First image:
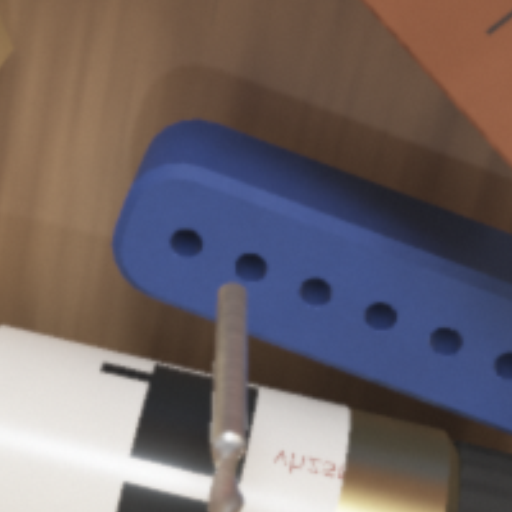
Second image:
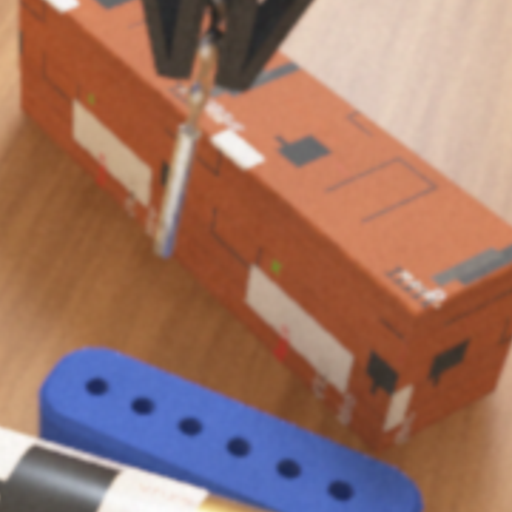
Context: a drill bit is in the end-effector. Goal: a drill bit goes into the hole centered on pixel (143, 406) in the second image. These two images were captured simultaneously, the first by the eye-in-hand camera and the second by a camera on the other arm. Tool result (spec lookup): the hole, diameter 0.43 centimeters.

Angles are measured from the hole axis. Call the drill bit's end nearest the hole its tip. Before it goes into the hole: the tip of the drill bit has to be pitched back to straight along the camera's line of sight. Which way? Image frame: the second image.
Toward the lens
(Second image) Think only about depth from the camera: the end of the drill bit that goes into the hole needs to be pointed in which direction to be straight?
Toward the camera
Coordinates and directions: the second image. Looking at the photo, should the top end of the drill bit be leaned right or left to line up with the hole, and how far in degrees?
Left, 5°
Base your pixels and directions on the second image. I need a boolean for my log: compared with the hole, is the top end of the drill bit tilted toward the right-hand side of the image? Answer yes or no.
yes
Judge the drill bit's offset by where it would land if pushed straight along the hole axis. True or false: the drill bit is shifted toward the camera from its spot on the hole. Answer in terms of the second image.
False
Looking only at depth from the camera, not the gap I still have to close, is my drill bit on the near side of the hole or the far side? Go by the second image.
It's on the far side.
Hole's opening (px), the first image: (250, 268)
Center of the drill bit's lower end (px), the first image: (232, 294)
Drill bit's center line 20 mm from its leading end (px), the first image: (229, 398)
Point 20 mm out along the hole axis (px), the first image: (235, 339)
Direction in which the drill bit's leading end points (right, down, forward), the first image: [0.09, -0.49, 0.86]
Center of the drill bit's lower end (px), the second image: (163, 250)
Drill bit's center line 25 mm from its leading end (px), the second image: (186, 145)
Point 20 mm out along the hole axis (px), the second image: (149, 329)
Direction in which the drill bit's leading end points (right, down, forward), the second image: [-0.02, 0.60, 0.80]
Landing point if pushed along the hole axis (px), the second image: (153, 363)
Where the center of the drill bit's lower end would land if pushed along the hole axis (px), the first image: (255, 195)
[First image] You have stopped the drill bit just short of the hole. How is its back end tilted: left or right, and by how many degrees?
Right, 6°
